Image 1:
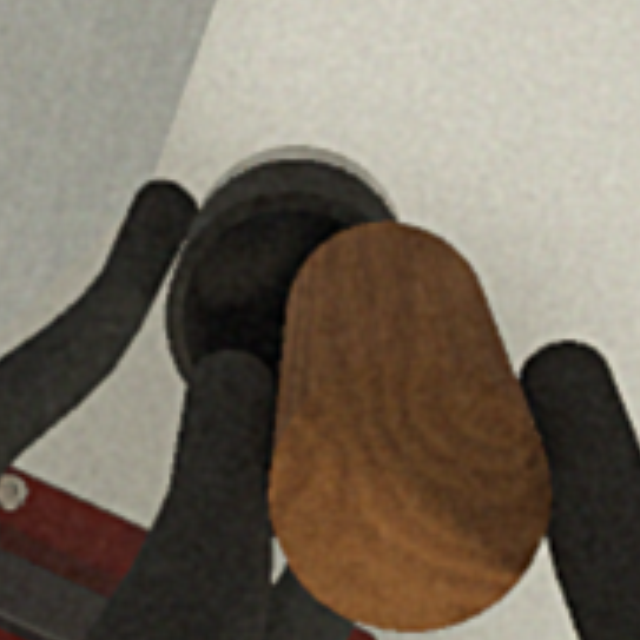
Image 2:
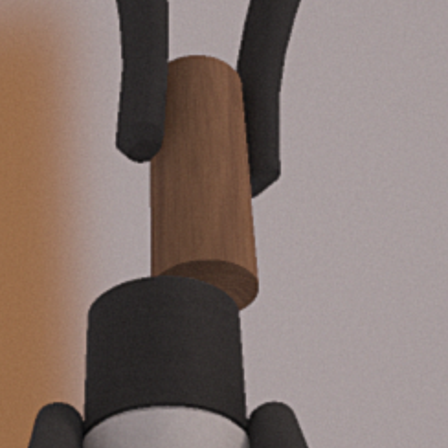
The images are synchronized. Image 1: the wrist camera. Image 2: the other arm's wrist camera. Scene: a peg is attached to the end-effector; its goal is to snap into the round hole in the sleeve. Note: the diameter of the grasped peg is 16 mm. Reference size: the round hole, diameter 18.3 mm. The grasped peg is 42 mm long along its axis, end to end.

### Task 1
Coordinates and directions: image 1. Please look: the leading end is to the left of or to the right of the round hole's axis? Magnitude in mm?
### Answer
right, 7.7 mm
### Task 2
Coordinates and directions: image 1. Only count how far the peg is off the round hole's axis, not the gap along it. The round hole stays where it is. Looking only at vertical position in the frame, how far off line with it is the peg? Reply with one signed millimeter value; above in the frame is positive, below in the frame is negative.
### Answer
+1.5 mm
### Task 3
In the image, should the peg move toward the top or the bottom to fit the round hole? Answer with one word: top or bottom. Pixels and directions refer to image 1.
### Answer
bottom
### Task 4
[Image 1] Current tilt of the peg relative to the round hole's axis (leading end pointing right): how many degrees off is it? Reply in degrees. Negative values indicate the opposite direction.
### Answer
0
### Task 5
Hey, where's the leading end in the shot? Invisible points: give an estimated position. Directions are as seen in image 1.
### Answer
(387, 322)
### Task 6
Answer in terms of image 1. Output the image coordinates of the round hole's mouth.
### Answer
(291, 318)
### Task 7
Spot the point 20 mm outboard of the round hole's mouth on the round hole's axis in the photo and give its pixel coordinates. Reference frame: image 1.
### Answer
(286, 383)
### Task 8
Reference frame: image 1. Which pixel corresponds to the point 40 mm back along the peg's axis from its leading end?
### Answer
(408, 484)
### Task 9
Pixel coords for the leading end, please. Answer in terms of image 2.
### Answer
(204, 290)
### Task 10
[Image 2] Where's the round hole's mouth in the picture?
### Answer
(163, 316)
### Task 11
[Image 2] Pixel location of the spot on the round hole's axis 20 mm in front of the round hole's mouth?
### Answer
(161, 204)
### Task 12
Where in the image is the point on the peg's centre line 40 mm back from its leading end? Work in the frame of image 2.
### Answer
(195, 96)
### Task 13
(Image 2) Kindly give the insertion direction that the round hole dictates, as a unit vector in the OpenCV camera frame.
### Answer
[0.01, 0.80, -0.61]
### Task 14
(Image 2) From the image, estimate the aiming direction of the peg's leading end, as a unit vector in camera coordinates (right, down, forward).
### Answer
[0.01, 0.80, -0.61]
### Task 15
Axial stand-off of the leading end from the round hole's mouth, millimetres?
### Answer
7.4 mm
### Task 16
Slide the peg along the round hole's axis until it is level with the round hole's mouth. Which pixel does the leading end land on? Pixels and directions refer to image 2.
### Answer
(207, 334)
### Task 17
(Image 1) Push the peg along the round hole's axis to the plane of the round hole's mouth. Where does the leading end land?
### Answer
(384, 300)
